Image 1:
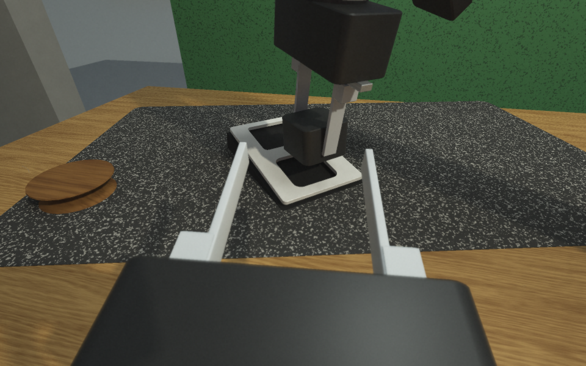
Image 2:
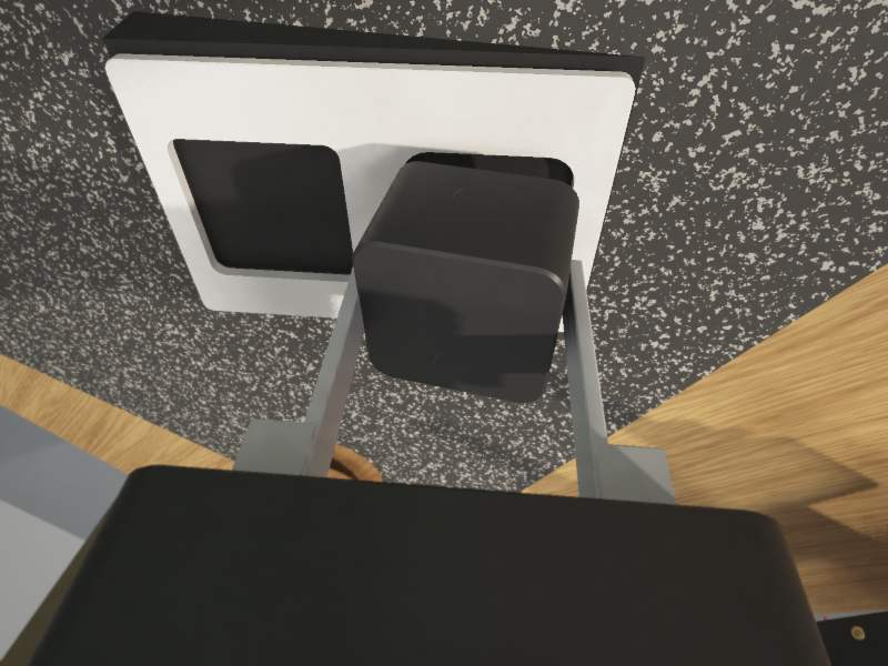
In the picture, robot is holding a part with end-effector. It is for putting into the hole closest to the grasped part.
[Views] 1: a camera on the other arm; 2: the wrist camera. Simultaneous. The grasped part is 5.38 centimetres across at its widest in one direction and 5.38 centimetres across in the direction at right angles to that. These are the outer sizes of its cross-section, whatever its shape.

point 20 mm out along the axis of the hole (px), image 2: (482, 264)
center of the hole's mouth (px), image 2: (484, 228)
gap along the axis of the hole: 20.1 mm
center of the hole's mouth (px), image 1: (306, 167)
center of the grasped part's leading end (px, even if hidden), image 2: (482, 244)
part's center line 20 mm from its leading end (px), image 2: (469, 286)
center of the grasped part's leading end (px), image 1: (314, 150)
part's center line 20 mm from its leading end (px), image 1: (314, 134)
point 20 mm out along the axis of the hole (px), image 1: (307, 152)

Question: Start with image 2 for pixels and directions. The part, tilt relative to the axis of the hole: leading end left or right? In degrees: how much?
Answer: 9° right

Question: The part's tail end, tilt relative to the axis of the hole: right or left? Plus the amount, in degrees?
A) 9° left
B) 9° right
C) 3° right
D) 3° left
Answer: A
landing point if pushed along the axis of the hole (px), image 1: (312, 165)

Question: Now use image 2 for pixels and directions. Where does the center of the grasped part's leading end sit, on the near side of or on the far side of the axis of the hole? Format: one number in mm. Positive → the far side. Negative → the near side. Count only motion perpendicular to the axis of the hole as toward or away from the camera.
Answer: -8.3
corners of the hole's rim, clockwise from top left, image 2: (400, 150), (578, 158), (553, 292), (408, 284)
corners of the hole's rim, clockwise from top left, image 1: (273, 159), (313, 148), (340, 175), (297, 188)

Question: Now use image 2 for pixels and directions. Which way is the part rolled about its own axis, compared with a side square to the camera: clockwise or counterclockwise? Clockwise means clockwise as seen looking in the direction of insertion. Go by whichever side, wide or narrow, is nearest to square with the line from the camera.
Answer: counterclockwise

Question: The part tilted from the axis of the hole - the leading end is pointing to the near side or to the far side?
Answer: near side

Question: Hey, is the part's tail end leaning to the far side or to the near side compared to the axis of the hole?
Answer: far side
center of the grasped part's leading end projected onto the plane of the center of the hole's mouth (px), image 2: (484, 208)
